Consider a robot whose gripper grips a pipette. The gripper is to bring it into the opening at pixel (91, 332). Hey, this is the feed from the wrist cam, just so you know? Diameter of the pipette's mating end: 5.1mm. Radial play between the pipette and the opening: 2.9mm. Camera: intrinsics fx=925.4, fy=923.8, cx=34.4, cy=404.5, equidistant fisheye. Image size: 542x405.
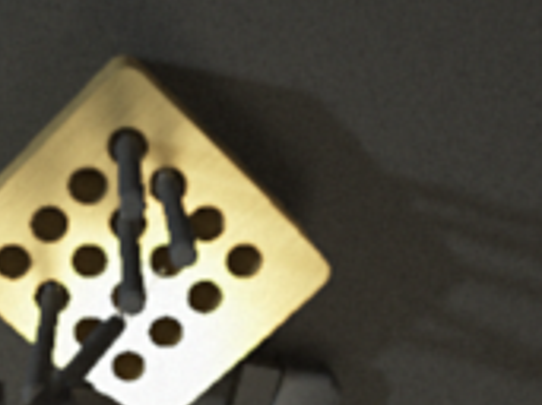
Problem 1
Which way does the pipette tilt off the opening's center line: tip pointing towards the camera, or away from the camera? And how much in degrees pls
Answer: towards, 5 degrees
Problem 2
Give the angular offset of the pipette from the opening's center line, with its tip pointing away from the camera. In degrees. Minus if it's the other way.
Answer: -5
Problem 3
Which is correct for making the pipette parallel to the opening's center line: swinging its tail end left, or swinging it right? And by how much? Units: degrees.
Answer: right, 22 degrees
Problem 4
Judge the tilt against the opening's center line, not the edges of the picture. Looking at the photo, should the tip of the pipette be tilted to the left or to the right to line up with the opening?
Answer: To the left.
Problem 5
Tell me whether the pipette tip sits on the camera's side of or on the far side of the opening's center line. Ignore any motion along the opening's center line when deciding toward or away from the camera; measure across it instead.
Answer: camera's side
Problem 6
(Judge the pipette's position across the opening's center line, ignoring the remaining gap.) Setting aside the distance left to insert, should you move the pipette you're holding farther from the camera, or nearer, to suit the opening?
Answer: Farther
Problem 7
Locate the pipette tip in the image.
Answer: (162, 270)
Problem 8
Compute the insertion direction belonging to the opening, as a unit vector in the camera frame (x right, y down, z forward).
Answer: [0.08, -0.46, 0.89]
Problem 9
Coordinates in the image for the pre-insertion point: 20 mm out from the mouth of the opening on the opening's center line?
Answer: (89, 362)
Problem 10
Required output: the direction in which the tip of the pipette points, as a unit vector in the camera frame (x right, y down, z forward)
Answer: [0.44, -0.50, 0.74]
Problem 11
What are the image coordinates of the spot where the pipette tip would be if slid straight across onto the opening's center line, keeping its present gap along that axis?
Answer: (90, 337)
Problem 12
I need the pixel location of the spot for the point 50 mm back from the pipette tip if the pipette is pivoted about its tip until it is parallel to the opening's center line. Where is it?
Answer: (174, 347)
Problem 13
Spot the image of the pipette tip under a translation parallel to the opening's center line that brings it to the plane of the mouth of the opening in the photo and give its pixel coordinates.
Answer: (162, 266)
